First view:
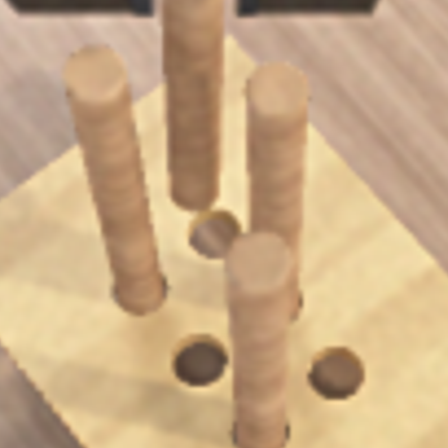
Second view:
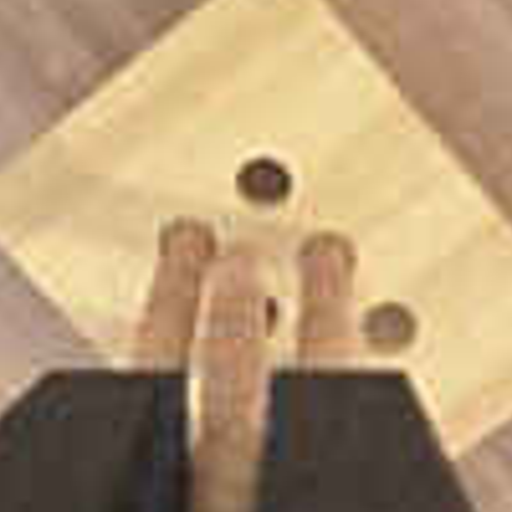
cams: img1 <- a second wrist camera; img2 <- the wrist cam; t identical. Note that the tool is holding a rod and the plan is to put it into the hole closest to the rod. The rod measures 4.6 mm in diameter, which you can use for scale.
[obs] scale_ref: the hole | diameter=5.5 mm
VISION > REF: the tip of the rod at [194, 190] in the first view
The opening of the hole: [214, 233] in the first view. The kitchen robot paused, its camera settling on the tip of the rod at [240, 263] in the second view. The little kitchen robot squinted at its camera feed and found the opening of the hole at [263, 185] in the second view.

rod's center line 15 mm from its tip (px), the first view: [193, 110]
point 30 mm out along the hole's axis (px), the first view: [203, 89]
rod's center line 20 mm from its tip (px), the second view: [234, 354]
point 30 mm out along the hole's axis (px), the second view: [245, 310]
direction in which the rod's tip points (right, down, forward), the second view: [-0.04, -0.34, 0.94]
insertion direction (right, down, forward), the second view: [0.00, -0.36, 0.93]
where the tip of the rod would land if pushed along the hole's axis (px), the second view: [249, 206]
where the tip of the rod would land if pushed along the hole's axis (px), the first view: [201, 252]
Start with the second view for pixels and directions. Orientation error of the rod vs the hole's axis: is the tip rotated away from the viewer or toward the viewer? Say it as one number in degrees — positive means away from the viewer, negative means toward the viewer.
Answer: 1
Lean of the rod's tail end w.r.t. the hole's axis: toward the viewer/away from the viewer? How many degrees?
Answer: 1° toward
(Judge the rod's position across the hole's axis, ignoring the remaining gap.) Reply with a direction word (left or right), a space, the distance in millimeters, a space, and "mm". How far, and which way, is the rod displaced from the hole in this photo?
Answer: left 1.0 mm
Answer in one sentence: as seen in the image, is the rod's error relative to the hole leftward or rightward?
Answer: Its error is leftward.
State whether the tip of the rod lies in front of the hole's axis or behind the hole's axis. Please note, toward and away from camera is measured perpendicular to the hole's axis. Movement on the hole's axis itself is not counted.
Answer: behind
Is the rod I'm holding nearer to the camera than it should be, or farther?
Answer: It's farther than it should be.
